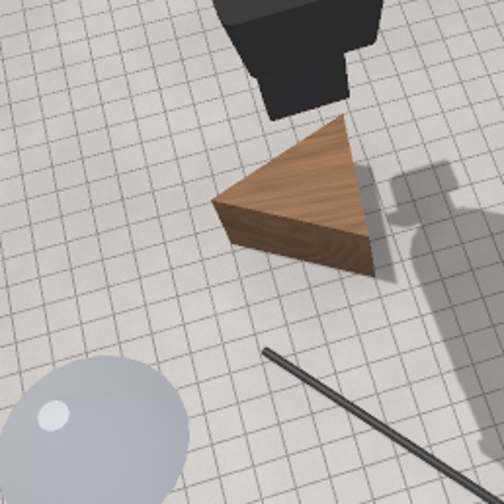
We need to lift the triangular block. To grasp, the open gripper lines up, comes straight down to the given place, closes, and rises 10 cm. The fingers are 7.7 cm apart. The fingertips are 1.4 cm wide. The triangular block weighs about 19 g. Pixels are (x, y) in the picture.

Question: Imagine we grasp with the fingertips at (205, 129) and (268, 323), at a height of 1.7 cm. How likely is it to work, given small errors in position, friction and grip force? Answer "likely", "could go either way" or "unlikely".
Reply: could go either way
